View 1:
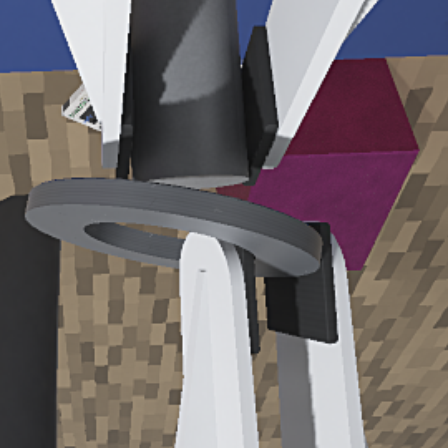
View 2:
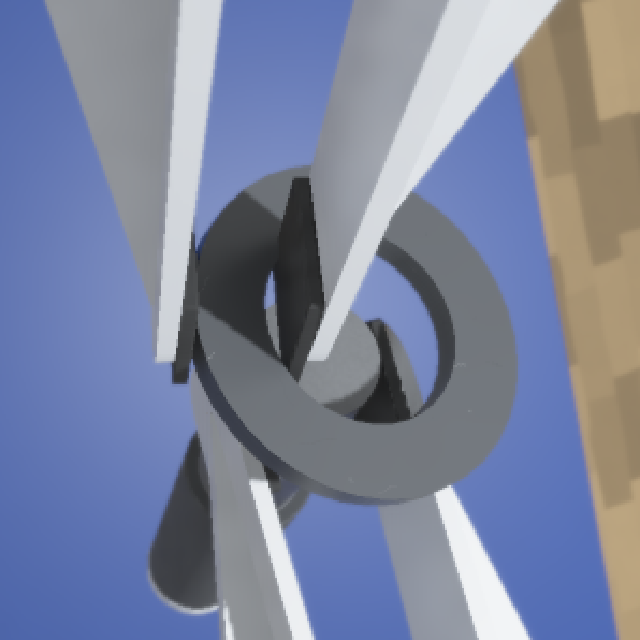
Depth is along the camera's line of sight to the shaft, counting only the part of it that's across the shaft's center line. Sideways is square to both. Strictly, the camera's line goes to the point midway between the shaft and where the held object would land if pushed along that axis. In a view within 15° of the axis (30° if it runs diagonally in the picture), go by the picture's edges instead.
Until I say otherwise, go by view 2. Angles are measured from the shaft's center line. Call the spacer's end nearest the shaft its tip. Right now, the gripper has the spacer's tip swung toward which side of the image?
Left
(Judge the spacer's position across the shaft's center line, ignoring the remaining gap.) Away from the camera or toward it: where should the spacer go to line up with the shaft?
Toward it
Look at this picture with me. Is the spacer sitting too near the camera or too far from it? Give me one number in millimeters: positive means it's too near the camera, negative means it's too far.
-2.7 mm
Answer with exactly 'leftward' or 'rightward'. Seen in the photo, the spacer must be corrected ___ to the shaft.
leftward
